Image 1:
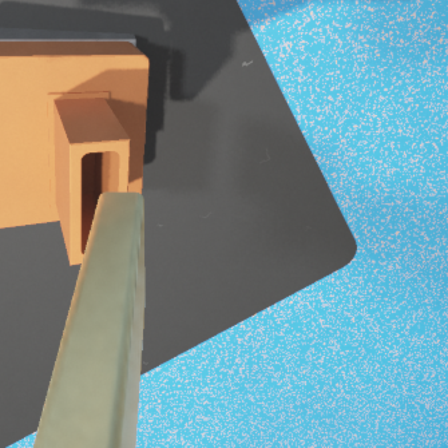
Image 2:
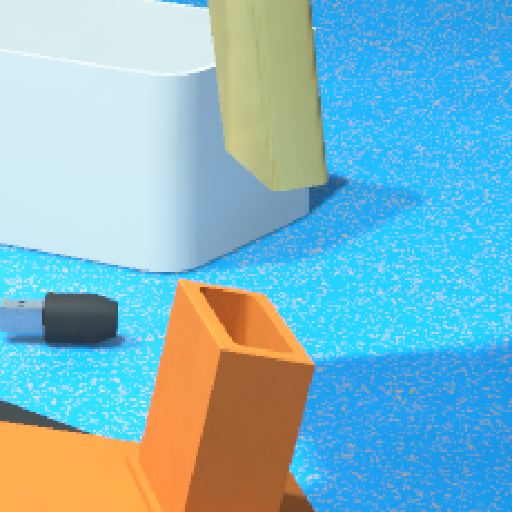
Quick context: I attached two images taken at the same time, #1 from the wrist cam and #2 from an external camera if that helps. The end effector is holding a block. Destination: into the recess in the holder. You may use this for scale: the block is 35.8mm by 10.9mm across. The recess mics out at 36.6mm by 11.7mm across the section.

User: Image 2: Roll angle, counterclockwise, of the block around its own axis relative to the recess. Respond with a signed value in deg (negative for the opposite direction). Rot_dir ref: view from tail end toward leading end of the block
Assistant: 3
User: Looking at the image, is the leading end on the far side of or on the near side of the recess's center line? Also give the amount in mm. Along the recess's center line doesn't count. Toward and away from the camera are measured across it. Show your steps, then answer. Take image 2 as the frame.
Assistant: Image 2: leading end at x=275, y=164, recess at x=244, y=319
Image 1: leading end at x=123, y=253, recess at x=99, y=205
Let g be the gap along the axis, d the offset away from image 2's camera, and s the offset to the right in image 2
s ≈ -1.0 mm
In image 2 it looks 29.1 mm out along the axis: 0.97 g + 0.26 d = 29.1
In image 1 it looks 13.6 mm out along the axis: 0.56 g - 0.68 d + 0.47 s = 13.6
Solving: g = 29.1 mm, d = 3.3 mm
=> 3.3 mm to the far side
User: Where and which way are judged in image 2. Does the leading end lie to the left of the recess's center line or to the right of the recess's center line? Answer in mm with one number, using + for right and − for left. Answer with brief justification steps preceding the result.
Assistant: Leading end at x=275, y=164, recess at x=244, y=319
Gap along the axis ≈ 29.2 mm
Pushed straight in, it lands at x=240, y=313
Its miss has a component of 5.5 px left
Scale that way ≈ 5.29 px/mm
Offset = 5.5 / 5.29 = 1.0 mm
=> -1.0
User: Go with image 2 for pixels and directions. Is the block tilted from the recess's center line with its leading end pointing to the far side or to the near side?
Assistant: Far side
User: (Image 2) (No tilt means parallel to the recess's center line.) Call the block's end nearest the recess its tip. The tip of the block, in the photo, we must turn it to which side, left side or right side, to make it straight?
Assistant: left
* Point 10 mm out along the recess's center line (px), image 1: x=106, y=223
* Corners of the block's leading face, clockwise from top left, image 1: x=98, y=191, x=144, y=192, x=145, y=309, x=104, y=309
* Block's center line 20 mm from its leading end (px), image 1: x=114, y=312
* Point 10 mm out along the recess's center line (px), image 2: x=256, y=268
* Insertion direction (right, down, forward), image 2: [-0.24, 0.90, 0.36]
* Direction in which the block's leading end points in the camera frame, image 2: [0.09, 0.90, 0.44]
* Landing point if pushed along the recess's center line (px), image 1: x=99, y=195
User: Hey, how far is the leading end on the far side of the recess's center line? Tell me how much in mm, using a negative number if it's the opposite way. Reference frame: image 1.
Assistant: -3.4
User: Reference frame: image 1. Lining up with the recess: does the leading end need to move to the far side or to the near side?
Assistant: Far side
